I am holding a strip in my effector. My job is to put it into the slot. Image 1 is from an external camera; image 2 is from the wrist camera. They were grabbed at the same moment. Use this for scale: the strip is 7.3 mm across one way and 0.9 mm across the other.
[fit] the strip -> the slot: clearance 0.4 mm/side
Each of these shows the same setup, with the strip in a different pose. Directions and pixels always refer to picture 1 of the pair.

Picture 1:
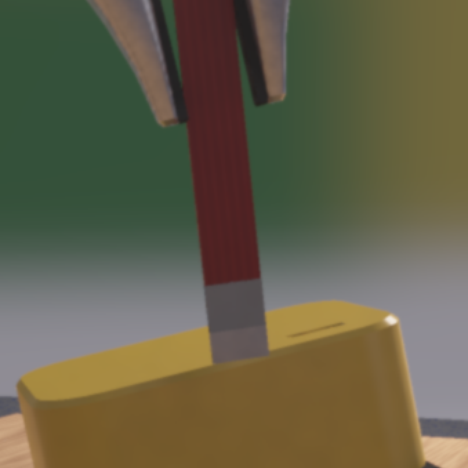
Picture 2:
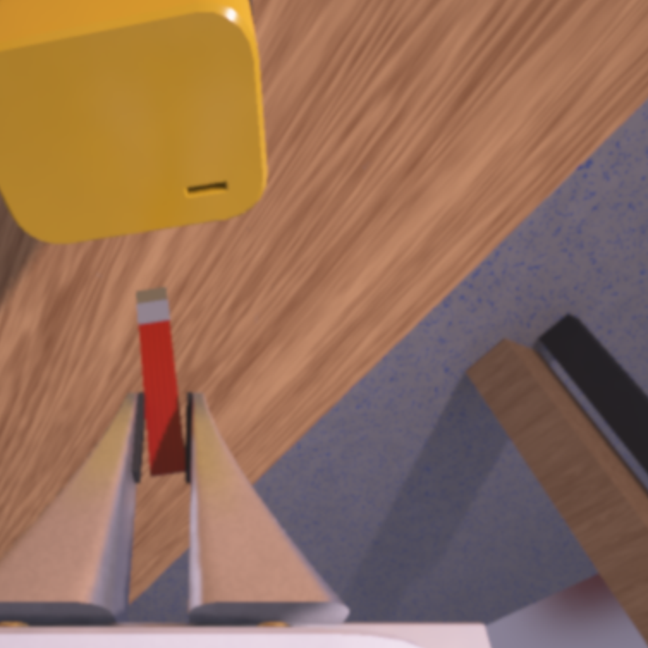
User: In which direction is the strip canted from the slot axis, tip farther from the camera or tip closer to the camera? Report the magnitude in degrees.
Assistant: farther, 4°
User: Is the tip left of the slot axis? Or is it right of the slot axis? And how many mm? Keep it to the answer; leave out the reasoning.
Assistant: left, 10.7 mm

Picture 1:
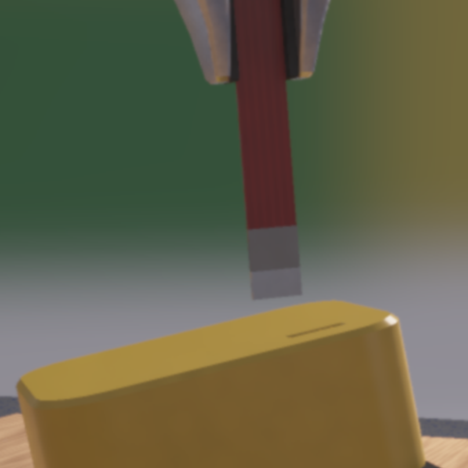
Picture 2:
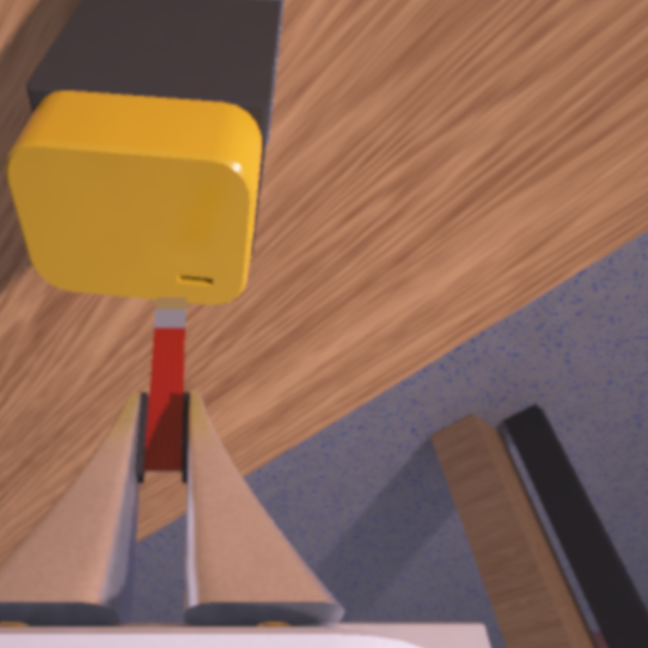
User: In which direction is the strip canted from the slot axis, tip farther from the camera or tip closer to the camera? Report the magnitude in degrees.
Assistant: closer, 2°
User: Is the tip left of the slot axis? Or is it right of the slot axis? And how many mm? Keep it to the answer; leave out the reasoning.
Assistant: left, 4.6 mm
